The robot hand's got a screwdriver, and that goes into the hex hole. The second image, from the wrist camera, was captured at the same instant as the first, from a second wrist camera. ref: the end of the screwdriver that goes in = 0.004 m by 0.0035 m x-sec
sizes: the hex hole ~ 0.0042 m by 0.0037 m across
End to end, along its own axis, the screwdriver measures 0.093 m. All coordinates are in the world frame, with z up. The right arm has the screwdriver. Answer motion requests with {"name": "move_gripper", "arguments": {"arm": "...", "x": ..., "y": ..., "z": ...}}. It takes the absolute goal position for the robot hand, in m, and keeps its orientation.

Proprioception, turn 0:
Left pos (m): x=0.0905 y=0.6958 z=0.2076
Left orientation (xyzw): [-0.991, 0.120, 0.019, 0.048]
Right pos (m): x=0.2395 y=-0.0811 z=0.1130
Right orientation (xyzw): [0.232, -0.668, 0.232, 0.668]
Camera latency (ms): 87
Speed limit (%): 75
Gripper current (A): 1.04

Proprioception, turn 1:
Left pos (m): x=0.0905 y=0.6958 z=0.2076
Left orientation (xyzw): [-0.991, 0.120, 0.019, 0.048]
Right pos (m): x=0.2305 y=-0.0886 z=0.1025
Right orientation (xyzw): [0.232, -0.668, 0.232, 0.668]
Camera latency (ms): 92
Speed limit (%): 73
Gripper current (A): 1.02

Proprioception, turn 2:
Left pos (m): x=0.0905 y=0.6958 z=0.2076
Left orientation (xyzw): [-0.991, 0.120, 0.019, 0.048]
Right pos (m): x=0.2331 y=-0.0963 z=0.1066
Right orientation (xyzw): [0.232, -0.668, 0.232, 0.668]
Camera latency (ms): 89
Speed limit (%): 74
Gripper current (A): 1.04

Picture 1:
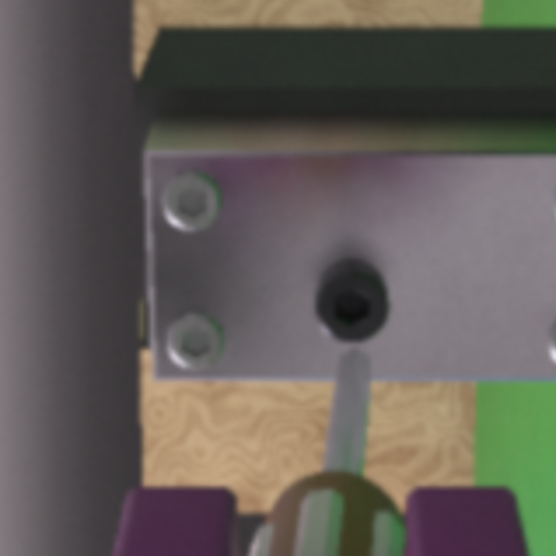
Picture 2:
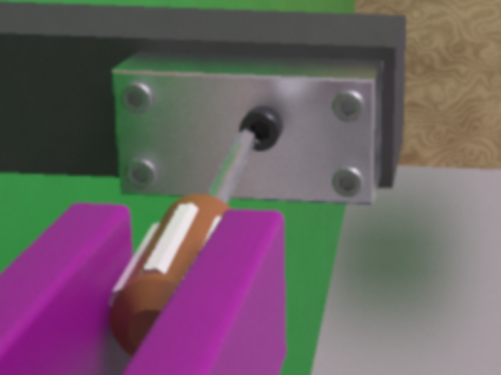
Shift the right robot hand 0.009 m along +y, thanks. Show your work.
Now at x=0.2331 y=-0.0963 z=0.1066
Move by x=0.0000 y=0.0090 z=0.0000
x: 0.2331 + 0.0000 = 0.2331
y: -0.0963 + 0.0090 = -0.0873
z: 0.1066 + 0.0000 = 0.1066
Final answer: {"name": "move_gripper", "arguments": {"arm": "right", "x": 0.2331, "y": -0.0873, "z": 0.1066}}
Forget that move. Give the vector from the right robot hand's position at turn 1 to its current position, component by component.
x=0.0026 y=-0.0077 z=0.0041
